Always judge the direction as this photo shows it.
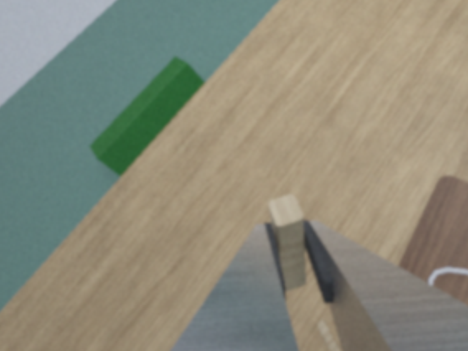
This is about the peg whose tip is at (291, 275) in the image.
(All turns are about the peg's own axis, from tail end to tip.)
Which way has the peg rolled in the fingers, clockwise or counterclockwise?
Counterclockwise

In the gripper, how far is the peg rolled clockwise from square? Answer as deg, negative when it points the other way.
-11.1
